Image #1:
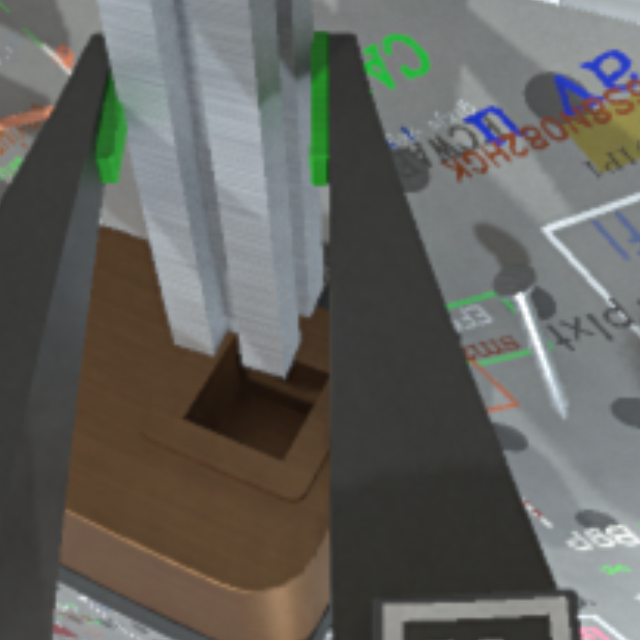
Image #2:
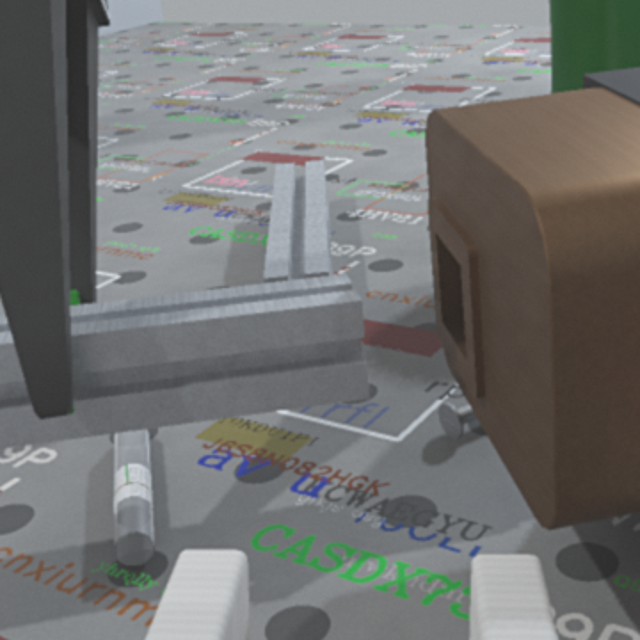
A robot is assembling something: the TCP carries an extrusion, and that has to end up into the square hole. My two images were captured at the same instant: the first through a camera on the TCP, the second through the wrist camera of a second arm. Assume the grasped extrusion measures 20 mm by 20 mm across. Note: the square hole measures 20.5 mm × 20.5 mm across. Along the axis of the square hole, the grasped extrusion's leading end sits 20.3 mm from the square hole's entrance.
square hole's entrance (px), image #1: (257, 396)
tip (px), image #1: (250, 313)
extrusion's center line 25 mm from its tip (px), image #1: (238, 227)
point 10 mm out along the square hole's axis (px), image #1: (254, 368)
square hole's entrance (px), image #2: (450, 295)
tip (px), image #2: (357, 334)
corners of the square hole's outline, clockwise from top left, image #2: (435, 232), (460, 265), (466, 361), (441, 321)
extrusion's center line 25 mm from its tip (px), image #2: (232, 350)
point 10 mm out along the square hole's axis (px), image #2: (403, 302)
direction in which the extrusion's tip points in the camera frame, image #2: [0.98, -0.11, 0.17]
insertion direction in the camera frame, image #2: [0.98, -0.15, 0.15]
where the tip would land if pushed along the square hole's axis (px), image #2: (455, 318)
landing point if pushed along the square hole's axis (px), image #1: (256, 374)
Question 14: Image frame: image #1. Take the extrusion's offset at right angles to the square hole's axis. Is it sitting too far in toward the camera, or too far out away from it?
Too far out away from it
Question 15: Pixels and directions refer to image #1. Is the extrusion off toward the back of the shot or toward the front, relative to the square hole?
Toward the back
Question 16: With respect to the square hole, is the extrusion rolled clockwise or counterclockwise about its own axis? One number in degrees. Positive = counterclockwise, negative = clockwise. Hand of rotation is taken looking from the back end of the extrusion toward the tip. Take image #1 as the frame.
6
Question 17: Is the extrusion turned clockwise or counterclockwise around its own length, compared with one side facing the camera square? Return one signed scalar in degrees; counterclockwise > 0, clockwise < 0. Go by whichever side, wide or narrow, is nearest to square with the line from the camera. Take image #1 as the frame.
-28
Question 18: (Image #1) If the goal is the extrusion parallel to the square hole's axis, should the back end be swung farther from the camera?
yes
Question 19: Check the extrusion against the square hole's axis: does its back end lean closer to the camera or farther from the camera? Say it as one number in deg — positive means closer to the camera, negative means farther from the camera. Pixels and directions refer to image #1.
2
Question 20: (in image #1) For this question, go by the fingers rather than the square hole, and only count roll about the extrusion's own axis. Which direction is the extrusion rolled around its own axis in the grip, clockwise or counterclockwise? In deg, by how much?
19° clockwise
